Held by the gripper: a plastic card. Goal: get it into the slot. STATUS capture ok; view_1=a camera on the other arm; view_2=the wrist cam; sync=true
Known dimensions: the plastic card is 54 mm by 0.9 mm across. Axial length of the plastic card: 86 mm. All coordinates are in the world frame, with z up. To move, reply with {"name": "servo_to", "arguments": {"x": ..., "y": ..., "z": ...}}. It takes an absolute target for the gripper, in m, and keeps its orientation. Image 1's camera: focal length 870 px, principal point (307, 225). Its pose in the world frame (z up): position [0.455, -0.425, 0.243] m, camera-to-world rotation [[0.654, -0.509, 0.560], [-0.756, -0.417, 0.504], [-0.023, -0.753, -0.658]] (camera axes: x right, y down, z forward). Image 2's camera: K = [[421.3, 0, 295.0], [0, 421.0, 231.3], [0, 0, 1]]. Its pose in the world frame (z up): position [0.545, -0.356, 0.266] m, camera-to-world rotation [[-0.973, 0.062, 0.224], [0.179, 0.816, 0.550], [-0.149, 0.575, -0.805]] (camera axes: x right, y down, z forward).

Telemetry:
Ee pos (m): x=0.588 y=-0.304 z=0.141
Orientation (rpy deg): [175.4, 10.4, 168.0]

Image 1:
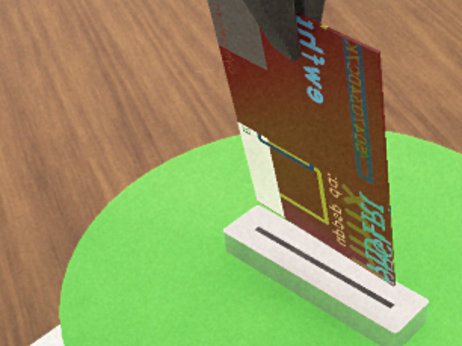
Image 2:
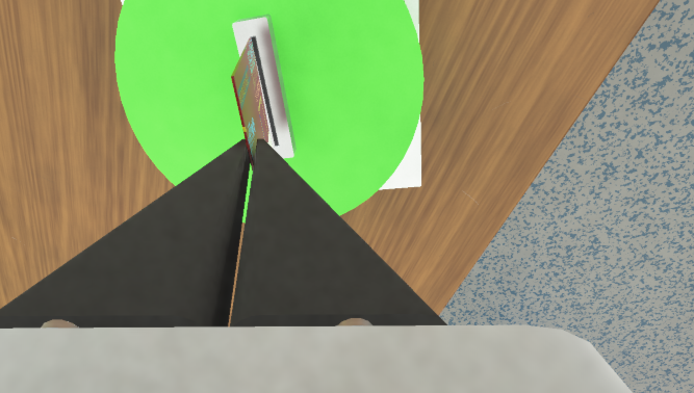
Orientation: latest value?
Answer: [175.4, 10.4, 168.0]

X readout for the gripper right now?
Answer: 0.588

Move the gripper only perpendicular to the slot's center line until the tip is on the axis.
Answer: {"name": "servo_to", "arguments": {"x": 0.589, "y": -0.302, "z": 0.141}}
